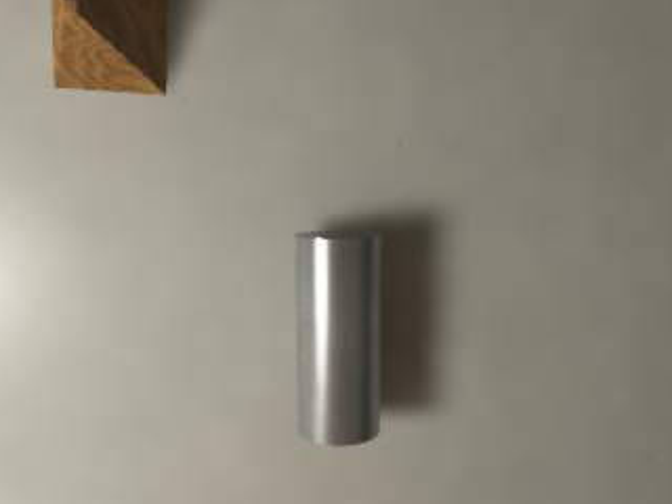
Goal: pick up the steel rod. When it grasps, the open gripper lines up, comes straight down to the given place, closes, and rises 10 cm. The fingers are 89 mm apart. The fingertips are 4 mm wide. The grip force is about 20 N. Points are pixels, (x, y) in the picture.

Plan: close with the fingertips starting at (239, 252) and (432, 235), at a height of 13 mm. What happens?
It swings in the fingers, since they grip too far from its center of mass.
